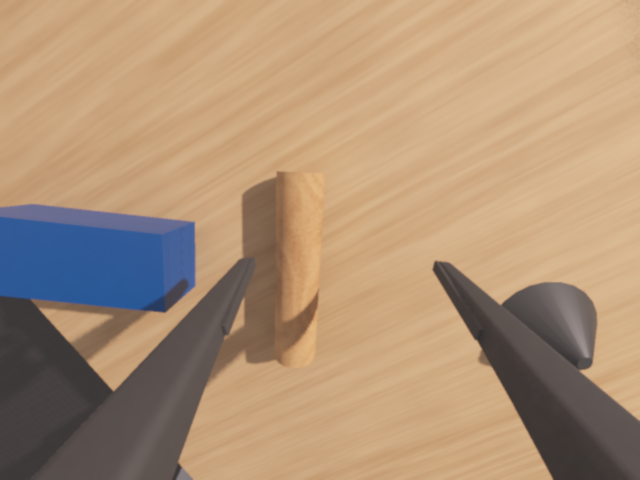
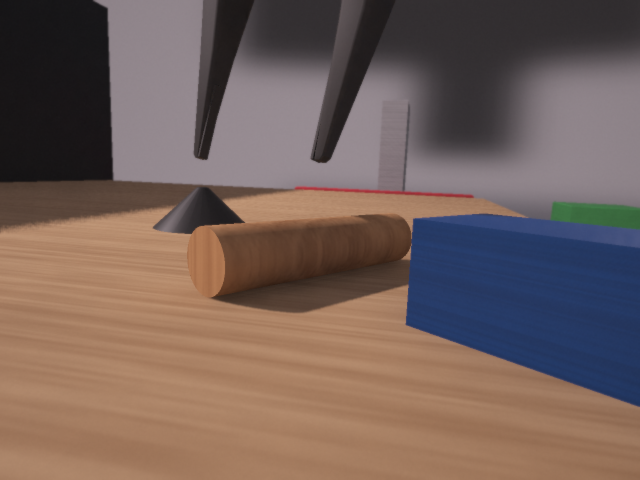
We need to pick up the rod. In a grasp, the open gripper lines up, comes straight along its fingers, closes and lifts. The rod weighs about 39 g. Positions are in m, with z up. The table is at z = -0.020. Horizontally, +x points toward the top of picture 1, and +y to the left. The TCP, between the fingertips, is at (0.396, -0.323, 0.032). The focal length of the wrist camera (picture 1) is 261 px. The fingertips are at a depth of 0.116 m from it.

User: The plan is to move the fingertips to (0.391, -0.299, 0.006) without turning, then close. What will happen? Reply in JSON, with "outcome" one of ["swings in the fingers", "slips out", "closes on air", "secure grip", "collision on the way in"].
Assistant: {"outcome": "slips out"}

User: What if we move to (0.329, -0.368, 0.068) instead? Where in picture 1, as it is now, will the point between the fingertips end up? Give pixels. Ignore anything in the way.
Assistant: (467, 465)

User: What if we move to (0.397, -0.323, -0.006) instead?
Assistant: (339, 239)

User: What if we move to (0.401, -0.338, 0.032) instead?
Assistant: (379, 253)

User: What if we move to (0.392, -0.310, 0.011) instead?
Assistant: (315, 257)

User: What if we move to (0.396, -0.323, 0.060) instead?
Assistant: (350, 290)

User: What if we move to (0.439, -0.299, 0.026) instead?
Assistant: (290, 163)

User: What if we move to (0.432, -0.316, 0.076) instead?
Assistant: (331, 185)

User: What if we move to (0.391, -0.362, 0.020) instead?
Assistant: (421, 264)
